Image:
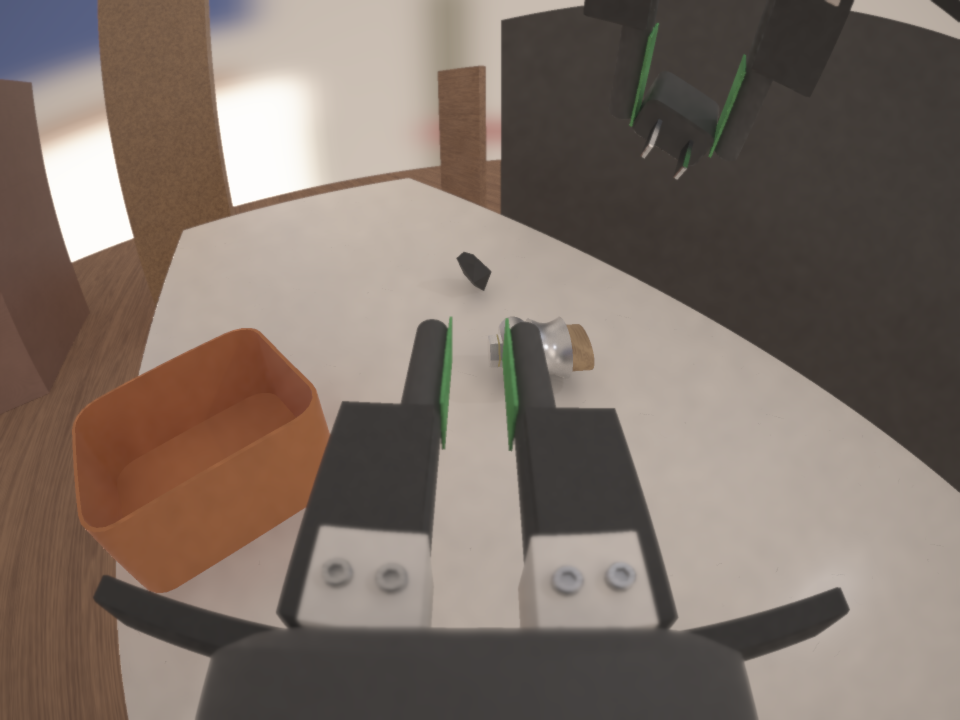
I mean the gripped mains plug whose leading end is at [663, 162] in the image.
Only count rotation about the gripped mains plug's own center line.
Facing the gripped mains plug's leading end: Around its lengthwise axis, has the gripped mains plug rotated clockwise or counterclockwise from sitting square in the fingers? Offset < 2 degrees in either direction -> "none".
Clockwise
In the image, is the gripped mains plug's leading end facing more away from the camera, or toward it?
Toward
